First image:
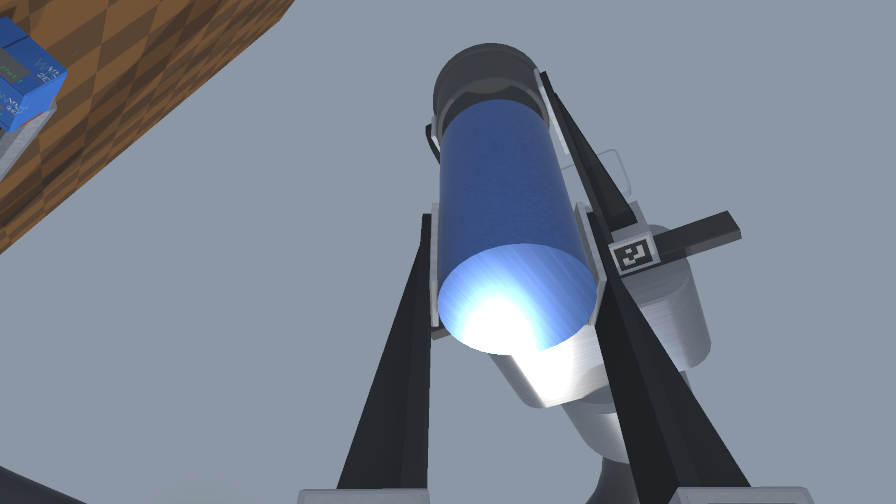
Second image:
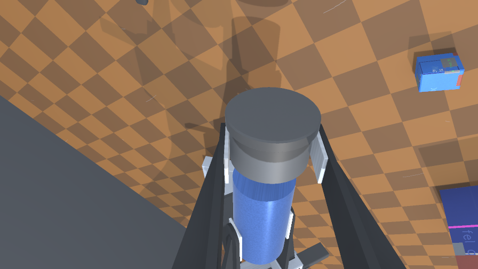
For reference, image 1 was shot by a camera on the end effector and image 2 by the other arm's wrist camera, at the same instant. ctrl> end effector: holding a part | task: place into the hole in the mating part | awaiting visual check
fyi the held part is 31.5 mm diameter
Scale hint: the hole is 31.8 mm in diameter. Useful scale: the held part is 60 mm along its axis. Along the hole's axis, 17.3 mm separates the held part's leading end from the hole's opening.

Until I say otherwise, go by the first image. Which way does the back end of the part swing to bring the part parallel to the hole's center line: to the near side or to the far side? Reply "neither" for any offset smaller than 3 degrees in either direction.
neither

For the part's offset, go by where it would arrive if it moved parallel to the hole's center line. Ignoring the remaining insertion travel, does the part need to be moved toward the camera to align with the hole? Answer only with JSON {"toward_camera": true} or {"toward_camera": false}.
{"toward_camera": false}

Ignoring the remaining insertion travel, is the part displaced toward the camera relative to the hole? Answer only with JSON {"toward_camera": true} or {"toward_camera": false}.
{"toward_camera": true}

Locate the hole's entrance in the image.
(493,131)

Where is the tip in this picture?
(495,151)

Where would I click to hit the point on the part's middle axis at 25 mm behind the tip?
(502,203)

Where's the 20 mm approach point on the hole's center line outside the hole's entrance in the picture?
(497,166)

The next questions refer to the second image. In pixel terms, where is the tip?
(264,175)

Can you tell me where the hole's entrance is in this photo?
(268,154)

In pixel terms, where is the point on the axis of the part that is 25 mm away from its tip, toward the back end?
(261,206)

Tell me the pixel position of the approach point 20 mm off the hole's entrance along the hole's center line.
(266,183)

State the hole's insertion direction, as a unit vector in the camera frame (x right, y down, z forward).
[0.00, -0.77, -0.64]

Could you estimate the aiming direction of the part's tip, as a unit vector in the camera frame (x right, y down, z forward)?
[0.00, -0.77, -0.64]

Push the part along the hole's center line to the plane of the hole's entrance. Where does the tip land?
(266,150)

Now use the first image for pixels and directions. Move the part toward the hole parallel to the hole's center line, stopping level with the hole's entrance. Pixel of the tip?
(491,123)

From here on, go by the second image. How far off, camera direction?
3 mm too far from the camera.
